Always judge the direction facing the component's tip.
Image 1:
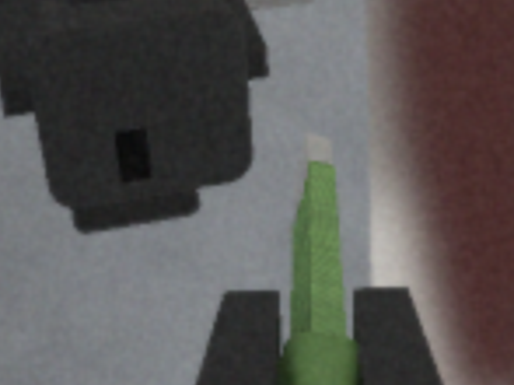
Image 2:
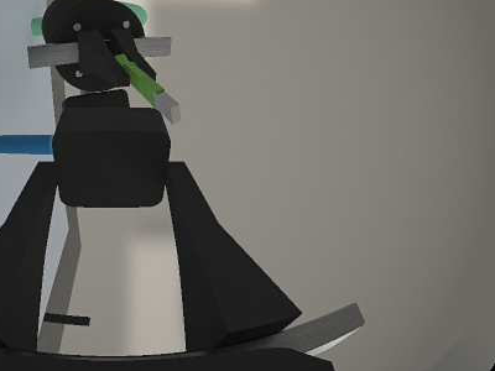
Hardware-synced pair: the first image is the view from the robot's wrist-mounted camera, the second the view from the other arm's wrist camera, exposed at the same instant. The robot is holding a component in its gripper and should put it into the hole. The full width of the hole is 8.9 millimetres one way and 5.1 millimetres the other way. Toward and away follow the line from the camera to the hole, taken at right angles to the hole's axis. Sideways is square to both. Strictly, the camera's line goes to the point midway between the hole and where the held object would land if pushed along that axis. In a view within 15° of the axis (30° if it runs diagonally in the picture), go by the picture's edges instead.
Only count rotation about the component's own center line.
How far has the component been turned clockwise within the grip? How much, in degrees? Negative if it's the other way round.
-15
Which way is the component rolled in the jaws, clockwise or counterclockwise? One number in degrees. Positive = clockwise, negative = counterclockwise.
-15
